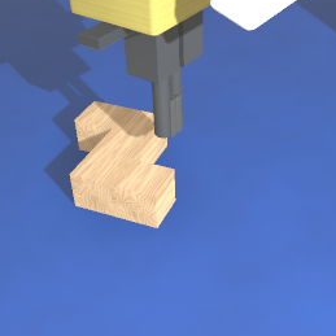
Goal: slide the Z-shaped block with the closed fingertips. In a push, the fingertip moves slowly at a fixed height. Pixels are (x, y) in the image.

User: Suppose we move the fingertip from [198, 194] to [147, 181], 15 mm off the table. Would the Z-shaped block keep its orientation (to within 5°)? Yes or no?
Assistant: No
